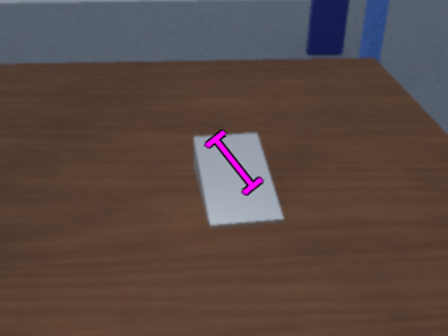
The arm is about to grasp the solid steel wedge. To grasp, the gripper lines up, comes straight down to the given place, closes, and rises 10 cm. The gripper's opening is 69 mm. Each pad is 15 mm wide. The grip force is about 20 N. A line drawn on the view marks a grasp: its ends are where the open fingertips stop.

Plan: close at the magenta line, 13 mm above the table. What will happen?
It slips out of the fingers as they lift.
